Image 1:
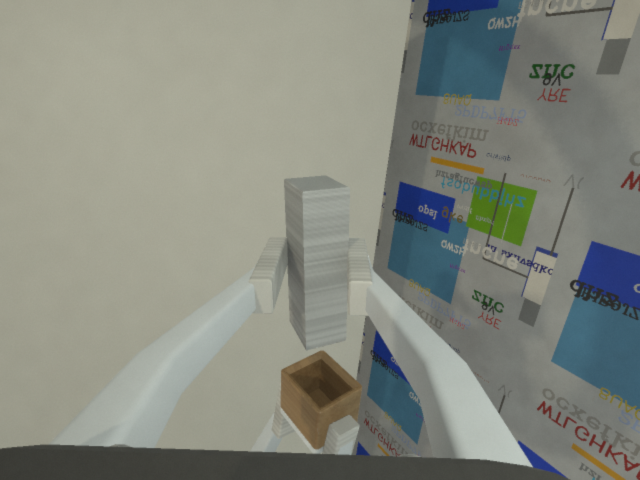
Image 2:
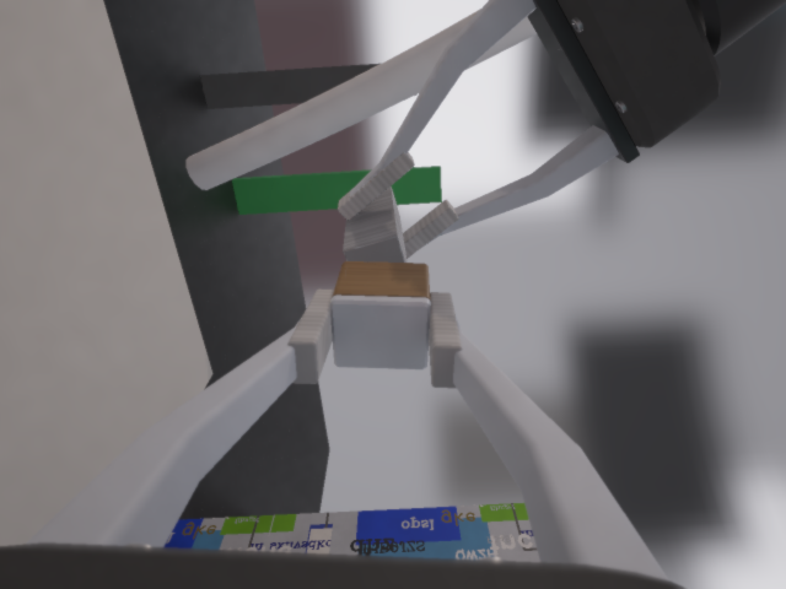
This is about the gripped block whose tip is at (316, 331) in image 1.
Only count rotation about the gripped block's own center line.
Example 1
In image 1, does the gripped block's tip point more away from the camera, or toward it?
Away

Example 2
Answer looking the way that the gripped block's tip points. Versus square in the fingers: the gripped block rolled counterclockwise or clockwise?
Counterclockwise

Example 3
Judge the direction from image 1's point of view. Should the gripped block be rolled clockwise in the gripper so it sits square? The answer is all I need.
Yes

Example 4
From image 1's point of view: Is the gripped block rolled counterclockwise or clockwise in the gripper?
Counterclockwise
